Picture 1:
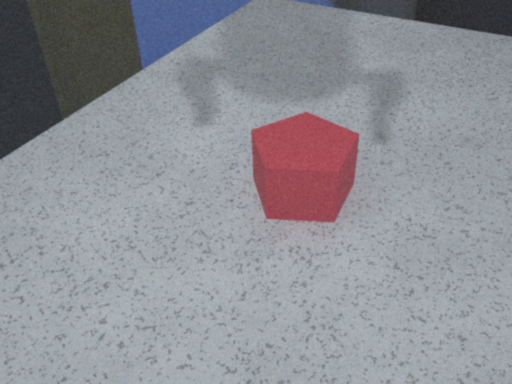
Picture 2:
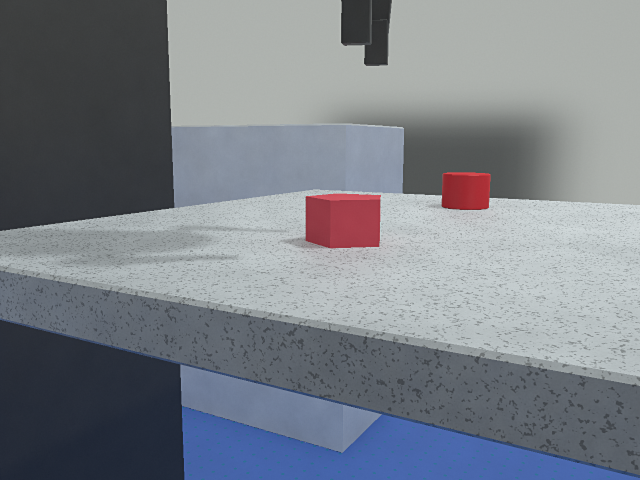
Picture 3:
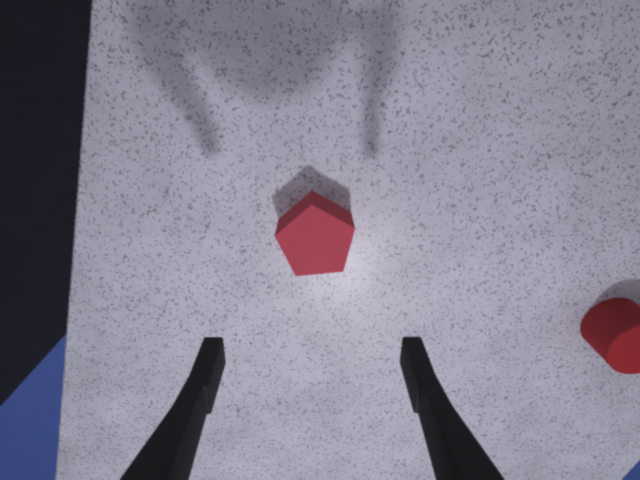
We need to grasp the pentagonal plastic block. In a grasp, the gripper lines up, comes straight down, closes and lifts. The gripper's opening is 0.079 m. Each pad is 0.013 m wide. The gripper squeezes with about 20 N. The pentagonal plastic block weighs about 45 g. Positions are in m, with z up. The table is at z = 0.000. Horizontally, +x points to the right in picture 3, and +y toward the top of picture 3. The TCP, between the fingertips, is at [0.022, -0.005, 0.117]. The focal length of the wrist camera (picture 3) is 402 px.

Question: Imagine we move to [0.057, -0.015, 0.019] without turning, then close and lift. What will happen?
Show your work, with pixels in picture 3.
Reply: Open fingertips: [306, 266] and [422, 266]
Their height above the table: 0.019 m
Way in: a finger hits the pentagonal plastic block at [305, 264].
Answer: A finger hits the pentagonal plastic block on the way in.
